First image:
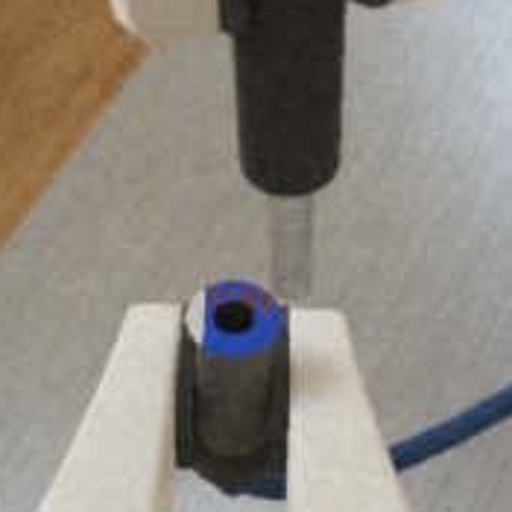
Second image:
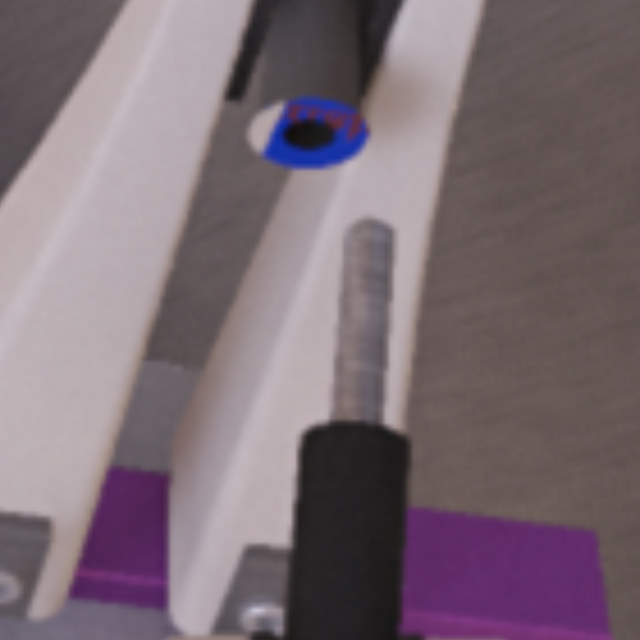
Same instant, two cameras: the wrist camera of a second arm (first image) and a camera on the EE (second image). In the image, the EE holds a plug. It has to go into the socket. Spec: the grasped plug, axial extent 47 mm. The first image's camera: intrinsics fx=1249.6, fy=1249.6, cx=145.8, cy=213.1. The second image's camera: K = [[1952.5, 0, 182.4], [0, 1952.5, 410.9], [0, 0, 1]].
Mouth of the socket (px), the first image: (233, 317)
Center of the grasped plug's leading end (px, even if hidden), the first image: (291, 286)
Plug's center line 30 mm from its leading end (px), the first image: (288, 51)
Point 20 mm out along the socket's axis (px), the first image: (234, 172)
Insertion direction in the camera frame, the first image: [0.05, 0.69, 0.73]
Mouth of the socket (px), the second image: (309, 134)
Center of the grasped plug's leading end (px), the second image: (370, 226)
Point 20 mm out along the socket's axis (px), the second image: (306, 362)
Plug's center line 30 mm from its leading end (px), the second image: (343, 598)
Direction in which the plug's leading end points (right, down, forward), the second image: [0.10, -0.92, 0.39]
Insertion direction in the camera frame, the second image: [0.04, -0.89, 0.45]
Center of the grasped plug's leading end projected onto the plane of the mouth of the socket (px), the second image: (370, 155)
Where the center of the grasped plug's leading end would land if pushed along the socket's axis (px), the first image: (288, 330)
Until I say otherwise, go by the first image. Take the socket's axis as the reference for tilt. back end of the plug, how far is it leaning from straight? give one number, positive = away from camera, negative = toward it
-5°
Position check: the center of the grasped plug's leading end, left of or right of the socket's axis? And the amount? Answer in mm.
Right, 5.4 mm
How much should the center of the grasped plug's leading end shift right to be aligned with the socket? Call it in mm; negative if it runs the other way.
-5.4
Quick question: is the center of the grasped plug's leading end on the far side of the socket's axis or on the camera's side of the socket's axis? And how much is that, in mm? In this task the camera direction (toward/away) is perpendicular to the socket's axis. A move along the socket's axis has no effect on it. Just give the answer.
Camera's side, 1.3 mm
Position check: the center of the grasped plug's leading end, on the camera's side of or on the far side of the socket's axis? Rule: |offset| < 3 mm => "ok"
ok
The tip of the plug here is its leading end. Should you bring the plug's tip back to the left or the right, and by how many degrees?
The left, 2°
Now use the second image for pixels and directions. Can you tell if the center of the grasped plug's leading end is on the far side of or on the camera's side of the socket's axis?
Far side
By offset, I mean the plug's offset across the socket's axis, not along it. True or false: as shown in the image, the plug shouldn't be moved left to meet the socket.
False
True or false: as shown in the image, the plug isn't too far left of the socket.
True
